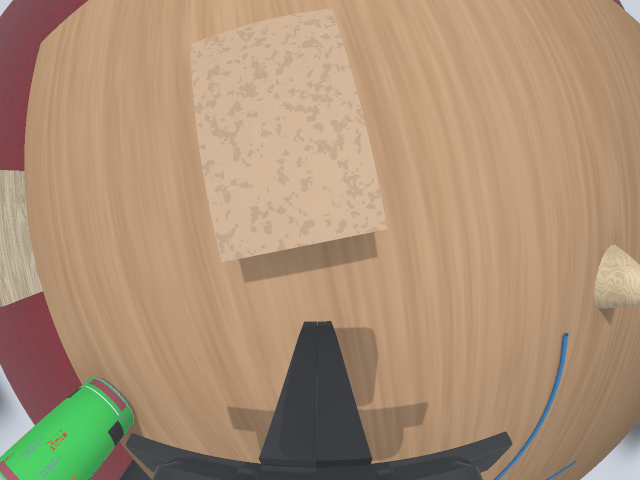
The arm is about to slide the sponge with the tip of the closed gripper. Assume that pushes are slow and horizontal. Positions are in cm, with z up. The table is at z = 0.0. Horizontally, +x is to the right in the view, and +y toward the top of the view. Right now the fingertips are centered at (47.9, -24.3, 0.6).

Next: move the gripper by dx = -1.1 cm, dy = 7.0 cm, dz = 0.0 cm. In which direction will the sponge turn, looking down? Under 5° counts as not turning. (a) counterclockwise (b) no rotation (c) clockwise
b

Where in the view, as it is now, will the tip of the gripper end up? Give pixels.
(293, 187)

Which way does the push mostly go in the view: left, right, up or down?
up
